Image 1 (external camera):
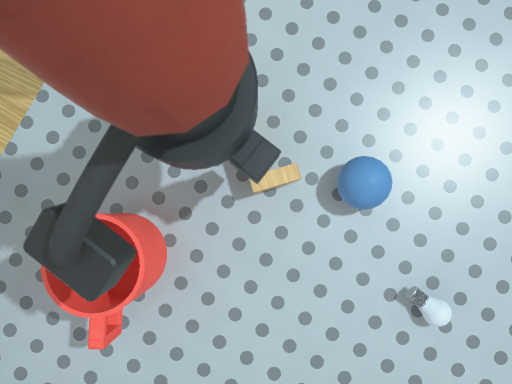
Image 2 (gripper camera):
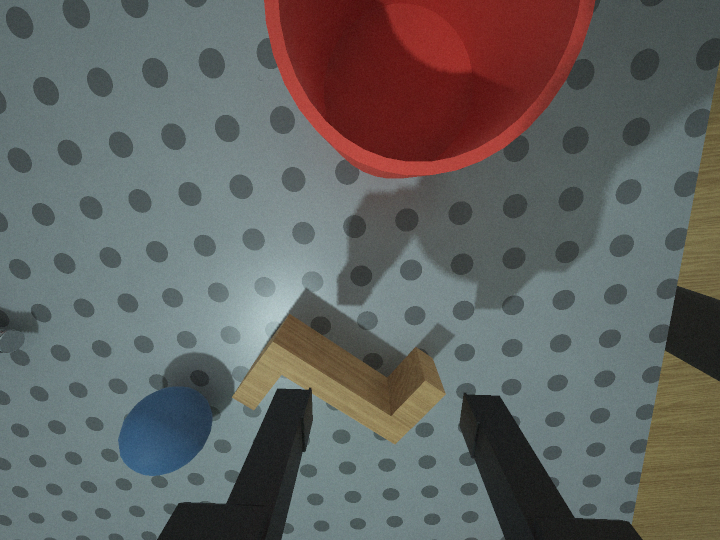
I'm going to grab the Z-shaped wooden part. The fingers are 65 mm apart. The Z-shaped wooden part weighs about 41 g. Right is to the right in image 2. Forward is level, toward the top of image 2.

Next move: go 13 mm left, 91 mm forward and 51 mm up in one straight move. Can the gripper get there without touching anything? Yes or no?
Yes
